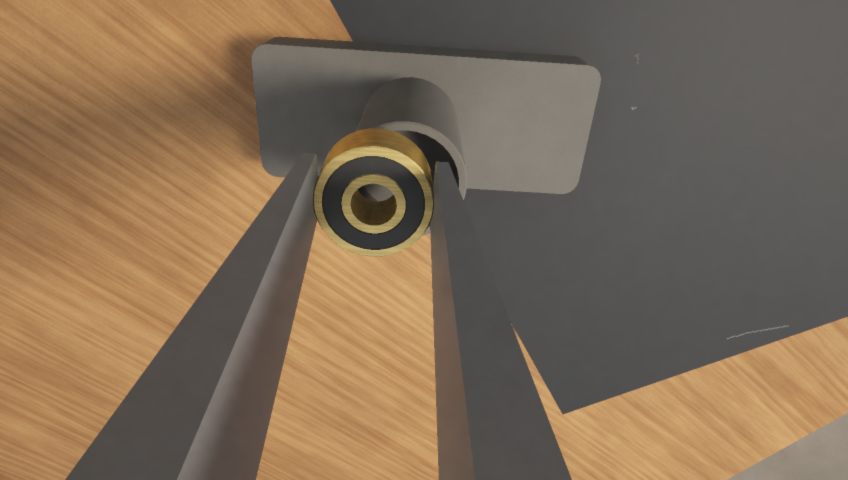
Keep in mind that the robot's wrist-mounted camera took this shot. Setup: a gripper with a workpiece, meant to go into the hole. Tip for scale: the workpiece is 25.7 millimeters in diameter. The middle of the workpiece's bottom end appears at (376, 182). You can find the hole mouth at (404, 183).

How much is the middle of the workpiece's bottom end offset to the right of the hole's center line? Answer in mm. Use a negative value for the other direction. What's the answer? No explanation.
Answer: -6.4
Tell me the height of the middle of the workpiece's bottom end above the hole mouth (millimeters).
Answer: 2.0 mm
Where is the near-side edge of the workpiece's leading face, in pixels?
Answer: (384, 129)
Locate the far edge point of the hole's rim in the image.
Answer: (395, 231)
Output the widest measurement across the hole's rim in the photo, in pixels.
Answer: 110 px
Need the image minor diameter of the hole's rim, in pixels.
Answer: 101 px
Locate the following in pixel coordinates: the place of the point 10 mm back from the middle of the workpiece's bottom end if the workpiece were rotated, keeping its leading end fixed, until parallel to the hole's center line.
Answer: (372, 200)
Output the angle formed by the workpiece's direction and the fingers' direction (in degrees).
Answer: 7°
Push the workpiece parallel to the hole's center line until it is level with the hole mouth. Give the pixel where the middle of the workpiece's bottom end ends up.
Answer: (377, 178)
